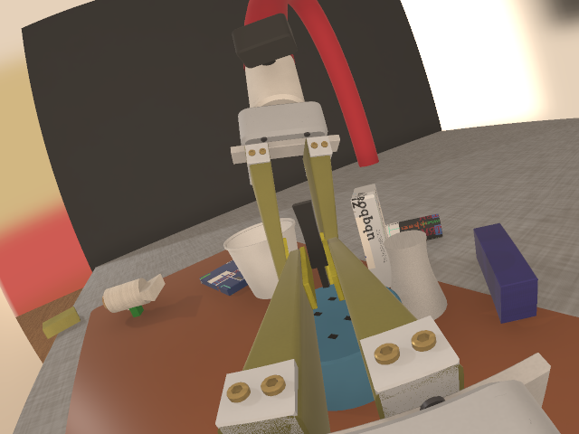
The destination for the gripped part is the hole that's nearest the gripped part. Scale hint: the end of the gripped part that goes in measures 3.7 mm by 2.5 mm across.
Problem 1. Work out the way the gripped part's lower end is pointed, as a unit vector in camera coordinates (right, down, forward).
[0.29, 0.92, 0.25]
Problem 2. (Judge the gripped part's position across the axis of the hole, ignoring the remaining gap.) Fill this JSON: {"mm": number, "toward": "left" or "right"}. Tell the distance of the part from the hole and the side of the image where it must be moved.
{"mm": 1.0, "toward": "right"}
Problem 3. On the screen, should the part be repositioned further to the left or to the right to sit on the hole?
It should be repositioned further to the right.
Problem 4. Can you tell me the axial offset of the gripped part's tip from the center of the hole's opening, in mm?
8.4 mm
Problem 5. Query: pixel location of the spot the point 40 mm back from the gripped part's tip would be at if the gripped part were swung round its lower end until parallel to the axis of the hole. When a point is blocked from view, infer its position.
[304, 216]
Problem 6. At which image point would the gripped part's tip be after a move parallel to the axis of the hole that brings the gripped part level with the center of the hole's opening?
[330, 299]
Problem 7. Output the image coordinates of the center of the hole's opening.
[332, 298]
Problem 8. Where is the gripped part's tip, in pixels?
[326, 286]
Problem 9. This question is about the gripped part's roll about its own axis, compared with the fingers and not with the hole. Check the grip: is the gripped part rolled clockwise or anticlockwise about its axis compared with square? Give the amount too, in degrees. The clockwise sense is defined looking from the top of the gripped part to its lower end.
Can't tell exactly from this view: probably between 48° clockwise and 19° anticlockwise. A closer look or another angle would help.
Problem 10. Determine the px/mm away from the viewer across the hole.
0.9
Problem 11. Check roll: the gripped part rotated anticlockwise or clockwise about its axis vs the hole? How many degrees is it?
Unclear from this view: somewhere between 21° clockwise and 46° anticlockwise. I'd look again from closer, or from another side.
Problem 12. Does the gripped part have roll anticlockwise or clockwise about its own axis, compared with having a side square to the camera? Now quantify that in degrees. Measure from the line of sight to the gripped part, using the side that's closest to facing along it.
Hard to tell from this view: probably between 46° clockwise and 22° anticlockwise. A closer look or another angle would help.
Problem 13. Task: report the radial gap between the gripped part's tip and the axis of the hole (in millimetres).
1.0 mm
